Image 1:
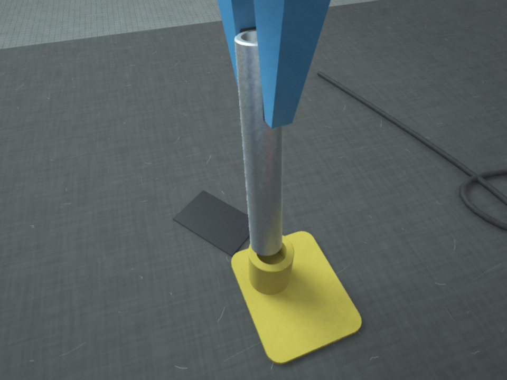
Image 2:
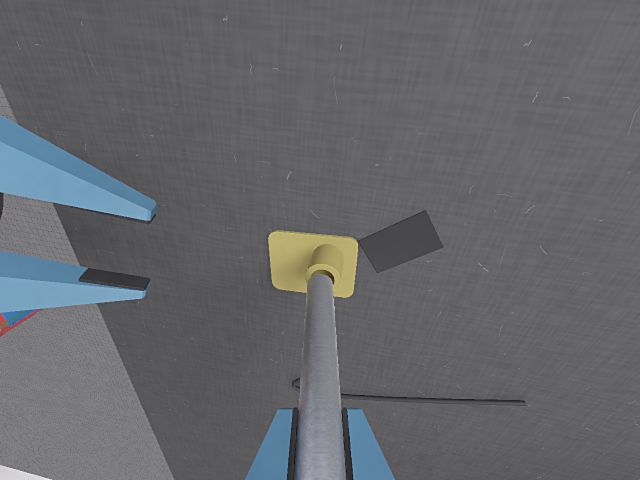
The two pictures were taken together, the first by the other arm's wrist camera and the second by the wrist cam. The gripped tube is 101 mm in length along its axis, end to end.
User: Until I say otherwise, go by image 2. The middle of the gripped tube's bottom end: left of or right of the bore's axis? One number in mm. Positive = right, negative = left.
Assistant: -0.8

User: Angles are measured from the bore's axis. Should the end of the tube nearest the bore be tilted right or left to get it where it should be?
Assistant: right

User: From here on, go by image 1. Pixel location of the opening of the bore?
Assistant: [271, 250]

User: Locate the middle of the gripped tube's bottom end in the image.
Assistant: [266, 243]

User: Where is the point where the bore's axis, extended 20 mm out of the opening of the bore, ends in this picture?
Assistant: [273, 229]

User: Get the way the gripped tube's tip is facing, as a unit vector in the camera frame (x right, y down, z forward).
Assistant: [0.05, 0.77, 0.64]

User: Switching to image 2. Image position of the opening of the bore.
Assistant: [322, 279]

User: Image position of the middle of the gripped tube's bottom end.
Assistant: [319, 284]

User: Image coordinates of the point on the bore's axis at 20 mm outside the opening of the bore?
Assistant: [317, 299]

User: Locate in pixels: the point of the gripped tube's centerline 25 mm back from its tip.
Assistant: [319, 313]

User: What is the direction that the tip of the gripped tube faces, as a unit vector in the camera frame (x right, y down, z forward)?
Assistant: [0.00, -0.48, 0.88]

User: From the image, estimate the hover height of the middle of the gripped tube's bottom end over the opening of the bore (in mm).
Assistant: 9.7

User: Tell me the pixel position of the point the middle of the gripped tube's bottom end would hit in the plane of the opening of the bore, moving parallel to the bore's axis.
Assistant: [322, 275]

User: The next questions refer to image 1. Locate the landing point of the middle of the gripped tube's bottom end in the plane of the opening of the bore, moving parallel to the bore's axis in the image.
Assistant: [265, 253]

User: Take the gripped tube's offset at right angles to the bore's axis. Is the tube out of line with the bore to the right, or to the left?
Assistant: left

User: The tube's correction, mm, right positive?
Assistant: 2.9 mm
